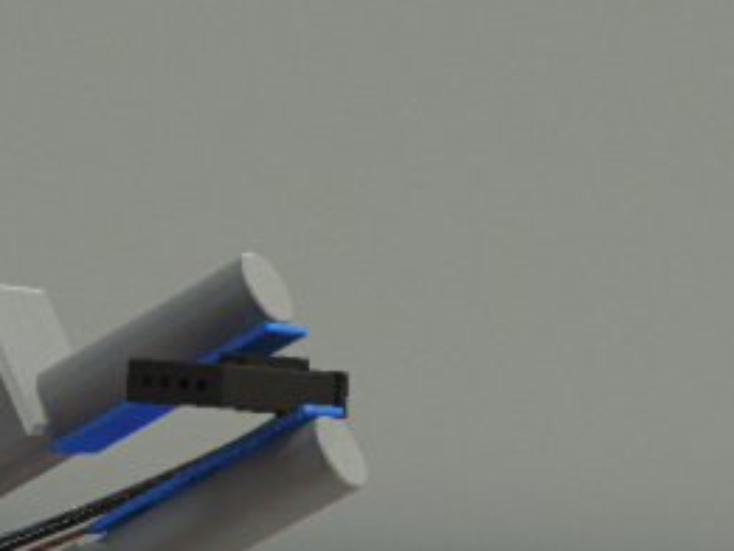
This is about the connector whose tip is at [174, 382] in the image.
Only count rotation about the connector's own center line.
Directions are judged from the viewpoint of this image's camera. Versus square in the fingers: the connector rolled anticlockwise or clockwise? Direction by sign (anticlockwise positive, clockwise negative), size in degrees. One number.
-30

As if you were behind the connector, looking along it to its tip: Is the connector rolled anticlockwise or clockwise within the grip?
Anticlockwise

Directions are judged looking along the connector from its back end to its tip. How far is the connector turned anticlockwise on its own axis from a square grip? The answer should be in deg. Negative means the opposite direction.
30
